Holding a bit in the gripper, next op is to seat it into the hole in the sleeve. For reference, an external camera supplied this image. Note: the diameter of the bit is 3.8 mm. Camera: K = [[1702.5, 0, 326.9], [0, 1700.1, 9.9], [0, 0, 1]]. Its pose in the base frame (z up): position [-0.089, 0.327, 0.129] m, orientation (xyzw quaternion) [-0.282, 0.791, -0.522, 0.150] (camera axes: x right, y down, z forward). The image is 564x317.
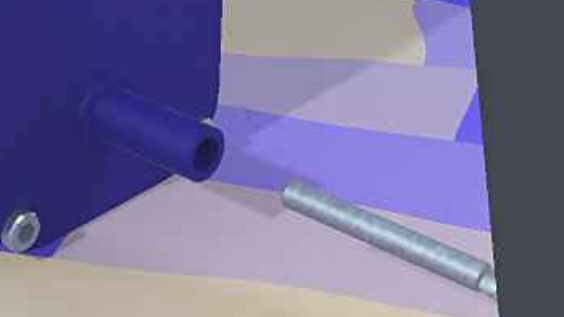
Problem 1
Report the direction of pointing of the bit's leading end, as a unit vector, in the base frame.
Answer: [1.00, 0.07, 0.05]

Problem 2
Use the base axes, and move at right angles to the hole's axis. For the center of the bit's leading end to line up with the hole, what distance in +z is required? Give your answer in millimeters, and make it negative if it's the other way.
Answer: 0

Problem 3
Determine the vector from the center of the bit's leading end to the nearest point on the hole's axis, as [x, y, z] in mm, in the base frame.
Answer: [0.0, -0.6, -0.3]

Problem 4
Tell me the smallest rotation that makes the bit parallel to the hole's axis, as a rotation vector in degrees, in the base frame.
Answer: [0, 3, -4]

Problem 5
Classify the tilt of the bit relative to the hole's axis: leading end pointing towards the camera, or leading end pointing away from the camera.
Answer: Towards

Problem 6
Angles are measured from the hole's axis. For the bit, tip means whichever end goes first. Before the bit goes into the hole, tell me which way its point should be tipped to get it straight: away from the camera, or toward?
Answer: Away

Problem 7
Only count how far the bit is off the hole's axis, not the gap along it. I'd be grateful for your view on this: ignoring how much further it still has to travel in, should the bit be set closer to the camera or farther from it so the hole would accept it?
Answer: farther

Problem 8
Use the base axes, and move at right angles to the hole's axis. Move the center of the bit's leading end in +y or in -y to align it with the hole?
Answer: -y

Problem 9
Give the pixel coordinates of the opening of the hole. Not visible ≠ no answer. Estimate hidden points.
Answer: (205, 155)

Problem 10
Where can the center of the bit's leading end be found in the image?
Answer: (287, 192)

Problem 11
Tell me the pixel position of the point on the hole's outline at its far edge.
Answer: (215, 159)

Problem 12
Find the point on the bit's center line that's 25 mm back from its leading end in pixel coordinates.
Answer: (456, 265)

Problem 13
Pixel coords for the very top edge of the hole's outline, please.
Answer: (213, 137)

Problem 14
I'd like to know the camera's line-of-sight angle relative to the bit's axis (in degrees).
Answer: 64°

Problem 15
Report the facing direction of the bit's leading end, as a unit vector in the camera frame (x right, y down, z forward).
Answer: [-0.83, -0.31, 0.46]

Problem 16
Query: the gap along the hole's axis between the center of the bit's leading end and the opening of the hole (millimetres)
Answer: 14 mm

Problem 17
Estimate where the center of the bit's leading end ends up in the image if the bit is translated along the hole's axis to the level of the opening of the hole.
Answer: (202, 154)
